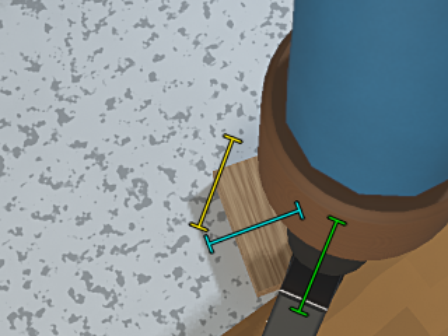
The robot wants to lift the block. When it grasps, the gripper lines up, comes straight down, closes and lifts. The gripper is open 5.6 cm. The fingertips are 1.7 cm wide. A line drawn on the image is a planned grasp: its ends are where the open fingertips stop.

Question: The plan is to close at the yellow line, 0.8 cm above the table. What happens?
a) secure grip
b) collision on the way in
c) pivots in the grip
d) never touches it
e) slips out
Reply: e
